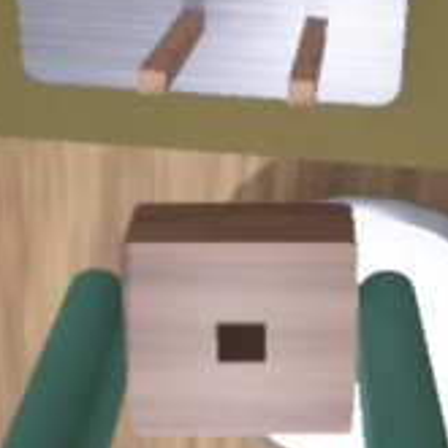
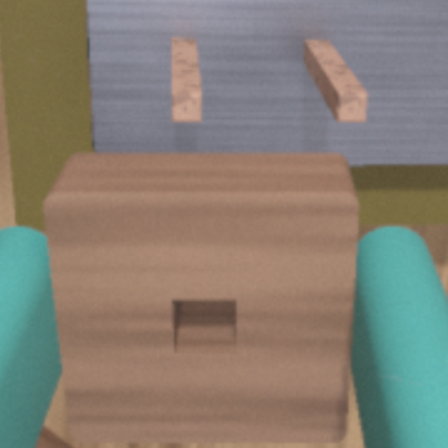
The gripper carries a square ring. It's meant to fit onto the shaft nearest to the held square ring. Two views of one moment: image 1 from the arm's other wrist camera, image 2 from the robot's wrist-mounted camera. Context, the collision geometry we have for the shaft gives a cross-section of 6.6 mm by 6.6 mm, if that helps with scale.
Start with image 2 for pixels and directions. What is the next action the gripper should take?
Swing the square ring's rear end 5° right, pivoting on its leading end. Move the square ring 2.1 mm left and 3.4 mm away from the camera. Then guide it straight on.
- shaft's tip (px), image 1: (301, 92)
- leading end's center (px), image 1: (245, 295)
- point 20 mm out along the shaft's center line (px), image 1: (293, 126)
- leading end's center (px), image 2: (210, 274)
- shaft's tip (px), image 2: (186, 108)
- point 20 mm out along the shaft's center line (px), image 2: (188, 140)
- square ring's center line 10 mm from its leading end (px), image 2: (205, 318)
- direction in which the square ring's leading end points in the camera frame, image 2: [0.00, -0.39, 0.92]
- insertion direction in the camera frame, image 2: [-0.10, -0.39, 0.92]
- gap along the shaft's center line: 78.5 mm
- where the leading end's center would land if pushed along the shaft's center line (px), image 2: (195, 93)
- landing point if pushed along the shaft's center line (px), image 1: (293, 105)
